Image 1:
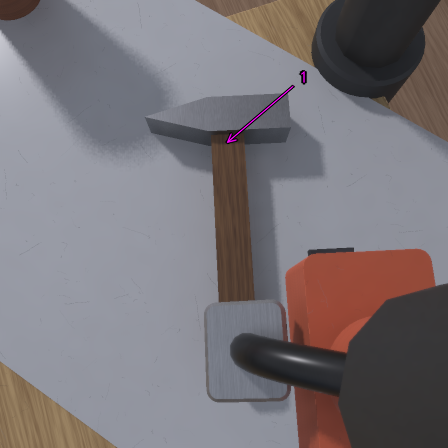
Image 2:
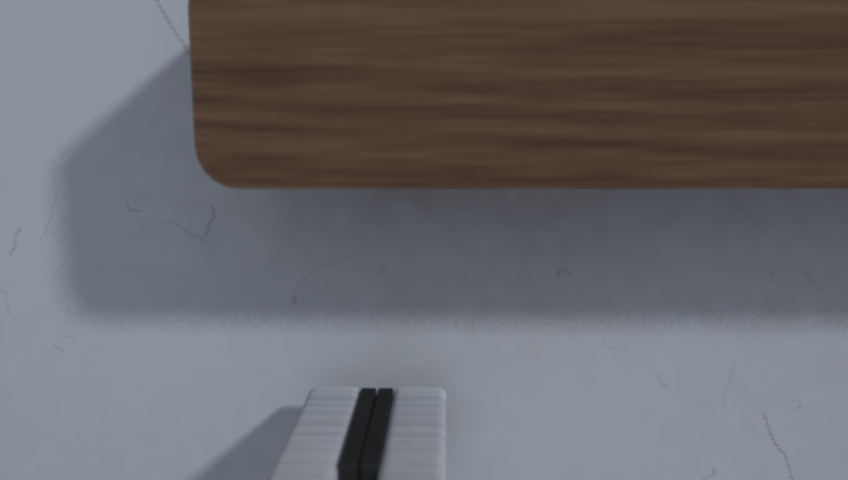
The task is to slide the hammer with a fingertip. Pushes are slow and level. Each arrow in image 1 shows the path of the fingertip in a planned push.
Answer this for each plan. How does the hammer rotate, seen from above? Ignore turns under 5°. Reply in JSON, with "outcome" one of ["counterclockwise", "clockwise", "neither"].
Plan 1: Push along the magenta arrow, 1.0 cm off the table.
{"outcome": "clockwise"}
